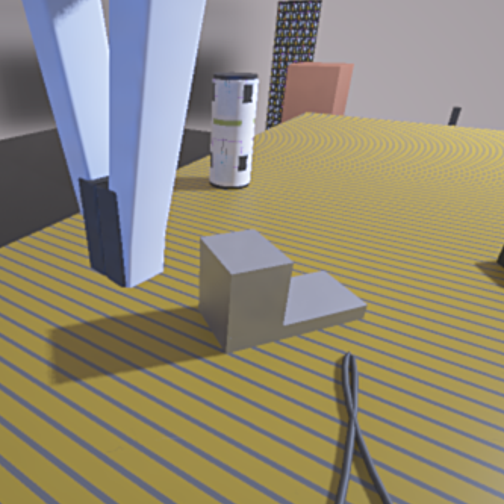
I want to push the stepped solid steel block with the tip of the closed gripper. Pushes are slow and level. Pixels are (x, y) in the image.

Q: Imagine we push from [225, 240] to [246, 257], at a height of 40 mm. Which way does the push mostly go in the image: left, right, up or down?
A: right

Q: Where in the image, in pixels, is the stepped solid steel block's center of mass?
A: [258, 292]

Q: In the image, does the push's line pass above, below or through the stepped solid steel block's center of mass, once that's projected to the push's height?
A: Through it

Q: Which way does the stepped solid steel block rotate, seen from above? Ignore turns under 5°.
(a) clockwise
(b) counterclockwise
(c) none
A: c
